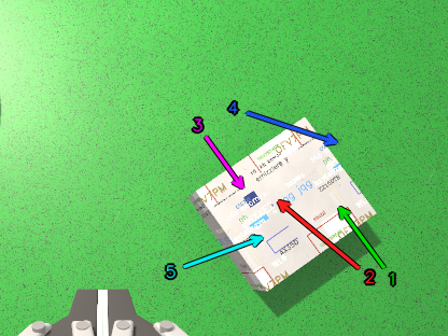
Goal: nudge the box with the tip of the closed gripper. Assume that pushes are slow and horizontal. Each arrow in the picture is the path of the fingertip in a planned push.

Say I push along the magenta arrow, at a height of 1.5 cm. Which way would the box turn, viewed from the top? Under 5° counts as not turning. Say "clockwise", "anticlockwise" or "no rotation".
anticlockwise
